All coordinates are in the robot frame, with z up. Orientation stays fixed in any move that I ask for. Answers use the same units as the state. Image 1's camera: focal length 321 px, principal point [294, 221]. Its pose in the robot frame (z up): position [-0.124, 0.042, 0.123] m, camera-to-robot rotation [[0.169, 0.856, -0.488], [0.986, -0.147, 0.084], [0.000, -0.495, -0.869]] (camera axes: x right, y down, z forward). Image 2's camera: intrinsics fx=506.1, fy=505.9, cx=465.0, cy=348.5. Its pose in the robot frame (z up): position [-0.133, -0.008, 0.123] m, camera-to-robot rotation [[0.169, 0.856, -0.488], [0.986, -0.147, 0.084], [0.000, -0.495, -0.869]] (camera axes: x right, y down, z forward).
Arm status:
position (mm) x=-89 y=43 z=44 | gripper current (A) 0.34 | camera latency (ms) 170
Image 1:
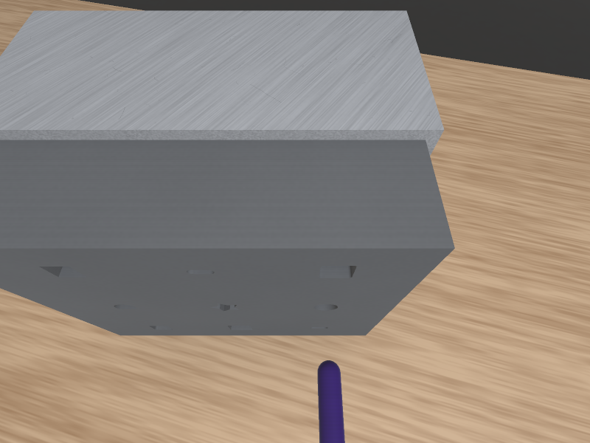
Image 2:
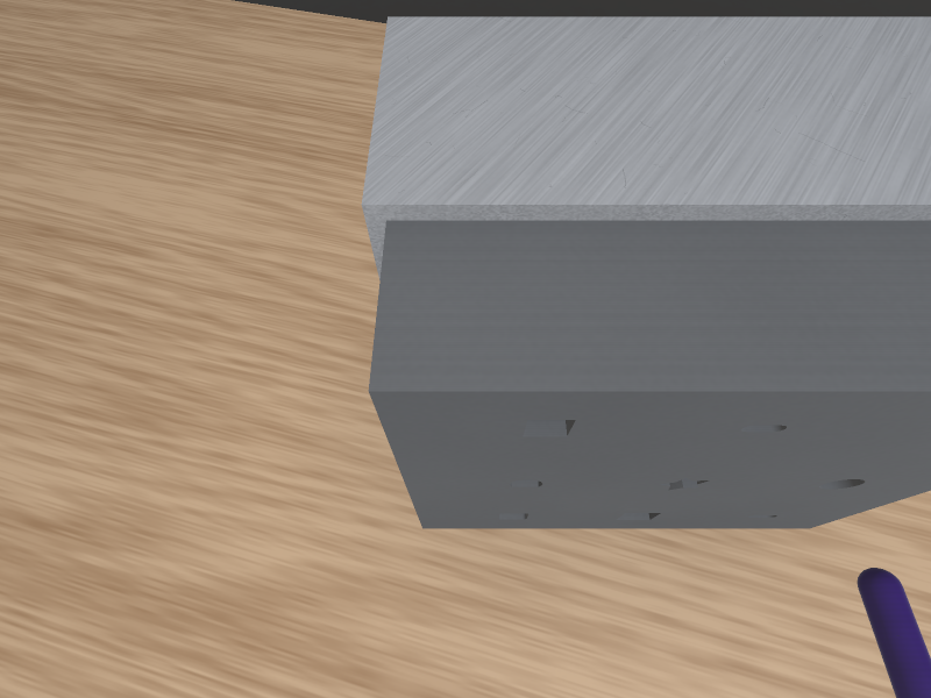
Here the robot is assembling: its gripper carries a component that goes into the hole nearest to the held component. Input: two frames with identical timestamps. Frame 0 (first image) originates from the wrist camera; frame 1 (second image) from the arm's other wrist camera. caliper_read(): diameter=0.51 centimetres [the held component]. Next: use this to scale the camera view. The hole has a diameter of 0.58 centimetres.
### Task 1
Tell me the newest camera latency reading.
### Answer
170 ms
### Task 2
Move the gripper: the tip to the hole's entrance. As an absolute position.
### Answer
x=-101 y=45 z=44
